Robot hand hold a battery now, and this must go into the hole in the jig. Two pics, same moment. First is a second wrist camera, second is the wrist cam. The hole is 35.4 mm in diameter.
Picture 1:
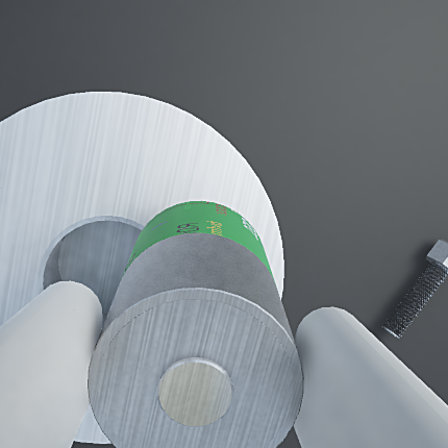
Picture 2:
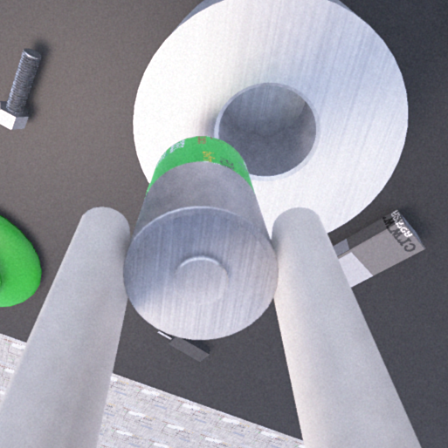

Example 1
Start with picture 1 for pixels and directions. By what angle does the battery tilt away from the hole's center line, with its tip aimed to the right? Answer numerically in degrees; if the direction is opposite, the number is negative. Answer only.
7

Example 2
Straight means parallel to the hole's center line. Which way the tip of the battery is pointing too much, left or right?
It points too much to the right.

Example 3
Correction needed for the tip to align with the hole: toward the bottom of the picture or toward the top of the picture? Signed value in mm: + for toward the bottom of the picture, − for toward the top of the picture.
8

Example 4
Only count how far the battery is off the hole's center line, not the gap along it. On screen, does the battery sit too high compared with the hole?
Yes

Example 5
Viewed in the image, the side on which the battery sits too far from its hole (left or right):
Right

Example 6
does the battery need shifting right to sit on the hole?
no

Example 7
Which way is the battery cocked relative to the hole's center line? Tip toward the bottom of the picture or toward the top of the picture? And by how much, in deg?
9 degrees up

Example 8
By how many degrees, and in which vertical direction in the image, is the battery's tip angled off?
9° up
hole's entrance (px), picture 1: (108, 285)
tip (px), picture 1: (198, 267)
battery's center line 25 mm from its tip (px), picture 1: (197, 304)
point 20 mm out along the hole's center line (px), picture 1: (106, 300)
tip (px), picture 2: (200, 183)
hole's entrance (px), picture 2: (266, 135)
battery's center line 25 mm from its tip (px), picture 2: (200, 211)
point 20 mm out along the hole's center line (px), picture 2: (267, 159)
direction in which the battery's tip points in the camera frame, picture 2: [0.00, -0.41, 0.91]
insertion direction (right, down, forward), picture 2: [0.11, -0.56, 0.82]
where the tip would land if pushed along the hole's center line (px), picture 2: (206, 157)
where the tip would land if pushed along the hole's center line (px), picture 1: (190, 256)
